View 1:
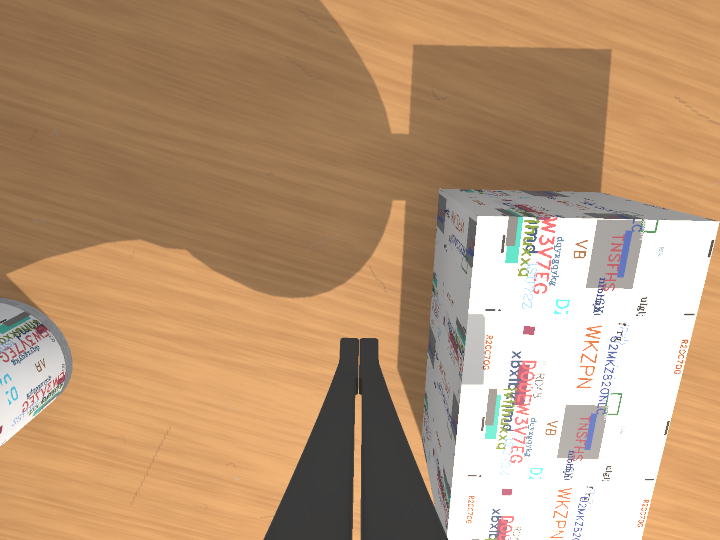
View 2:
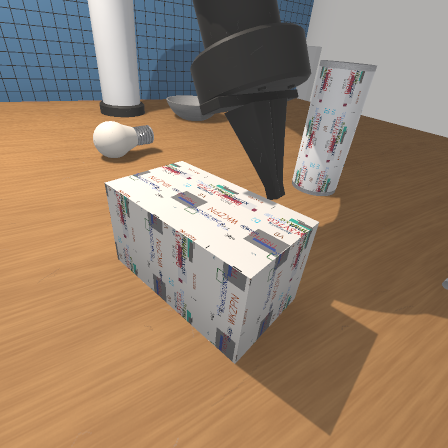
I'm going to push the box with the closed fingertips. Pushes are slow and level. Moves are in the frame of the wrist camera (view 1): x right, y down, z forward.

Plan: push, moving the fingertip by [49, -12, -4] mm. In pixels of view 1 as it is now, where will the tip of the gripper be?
[519, 310]

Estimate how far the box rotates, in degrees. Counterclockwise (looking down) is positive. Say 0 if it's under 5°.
-19

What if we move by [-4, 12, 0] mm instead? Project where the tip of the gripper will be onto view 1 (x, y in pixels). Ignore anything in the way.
[347, 382]

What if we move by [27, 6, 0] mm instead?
[446, 365]

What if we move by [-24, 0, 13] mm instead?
[290, 340]
